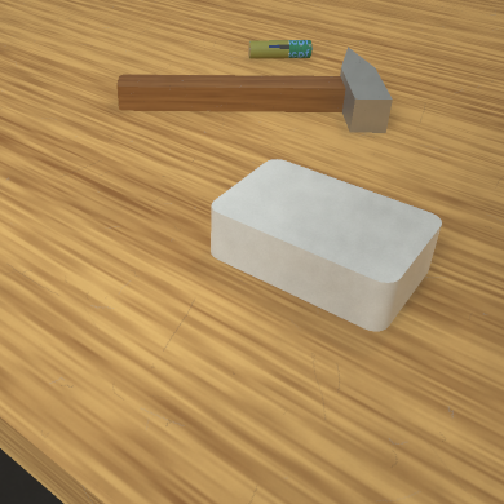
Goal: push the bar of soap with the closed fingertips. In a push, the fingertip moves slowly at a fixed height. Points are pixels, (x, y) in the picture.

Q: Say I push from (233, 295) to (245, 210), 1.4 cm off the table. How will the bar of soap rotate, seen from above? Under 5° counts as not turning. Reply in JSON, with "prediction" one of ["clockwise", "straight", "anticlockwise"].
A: {"prediction": "clockwise"}

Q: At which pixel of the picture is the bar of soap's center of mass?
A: (321, 236)

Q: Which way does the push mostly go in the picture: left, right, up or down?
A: up
